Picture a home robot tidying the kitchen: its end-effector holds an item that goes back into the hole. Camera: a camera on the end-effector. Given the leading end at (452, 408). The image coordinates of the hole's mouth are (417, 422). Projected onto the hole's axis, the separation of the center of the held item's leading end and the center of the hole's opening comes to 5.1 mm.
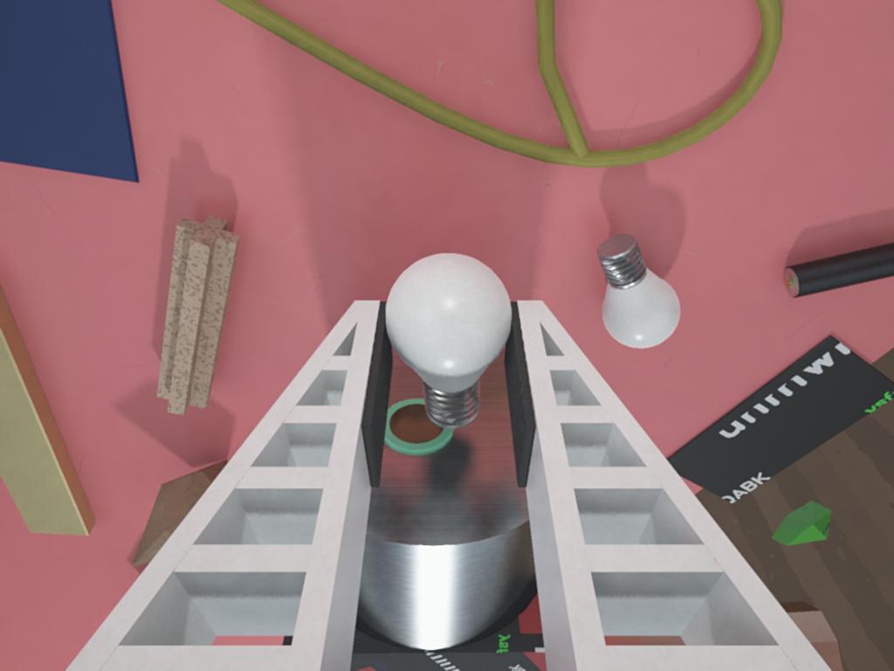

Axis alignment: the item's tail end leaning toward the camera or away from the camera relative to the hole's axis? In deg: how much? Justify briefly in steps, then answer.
Leading end at (452, 408)
30 mm back along its center line: (447, 300)
If it were straight, that would be at (458, 291)
The difference has a component of 8.8 px toward the camera
At about 2.92 px/mm, that's 8.8 / 2.92 = 3.0 mm
Its tail end leans asin(3.0 / 30) = 6° that way, so its leading end points away from the camera
So: Toward, 6°

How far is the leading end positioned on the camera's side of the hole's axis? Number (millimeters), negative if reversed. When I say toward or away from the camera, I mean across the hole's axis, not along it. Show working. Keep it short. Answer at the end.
Leading end at (452, 408), hole at (417, 422)
Gap along the axis ≈ 5.1 mm
Pushed straight in, it lands at (451, 425)
Its miss has a component of 1.6 px toward the camera
Scale that way ≈ 3.22 px/mm
Offset = 1.6 / 3.22 = 0.5 mm
So: 0.5

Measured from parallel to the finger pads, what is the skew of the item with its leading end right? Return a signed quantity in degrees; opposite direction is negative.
2

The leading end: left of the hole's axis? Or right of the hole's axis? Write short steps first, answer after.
Leading end at (452, 408), hole at (417, 422)
Gap along the axis ≈ 5.1 mm
Pushed straight in, it lands at (451, 425)
Its miss has a component of 34.4 px right
Scale that way ≈ 4.48 px/mm
Offset = 34.4 / 4.48 = 7.7 mm
So: Right

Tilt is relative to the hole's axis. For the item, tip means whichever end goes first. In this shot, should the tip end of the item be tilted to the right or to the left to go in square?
It should be tilted to the left.

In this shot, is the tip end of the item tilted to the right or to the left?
It's tilted to the right.
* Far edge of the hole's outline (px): (418, 403)
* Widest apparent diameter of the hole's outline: 56 px
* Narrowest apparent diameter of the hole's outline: 40 px
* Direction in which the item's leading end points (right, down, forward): [0.03, 0.74, 0.68]
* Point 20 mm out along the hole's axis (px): (417, 352)
